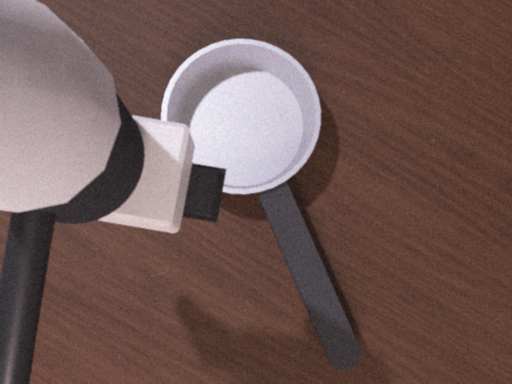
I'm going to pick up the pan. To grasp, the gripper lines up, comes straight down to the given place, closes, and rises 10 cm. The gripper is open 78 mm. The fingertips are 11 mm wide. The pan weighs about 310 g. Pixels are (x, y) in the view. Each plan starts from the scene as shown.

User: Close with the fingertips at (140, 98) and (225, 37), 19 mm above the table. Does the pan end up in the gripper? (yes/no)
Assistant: no

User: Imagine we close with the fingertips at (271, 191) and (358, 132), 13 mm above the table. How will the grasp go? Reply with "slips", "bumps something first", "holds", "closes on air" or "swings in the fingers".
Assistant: bumps something first
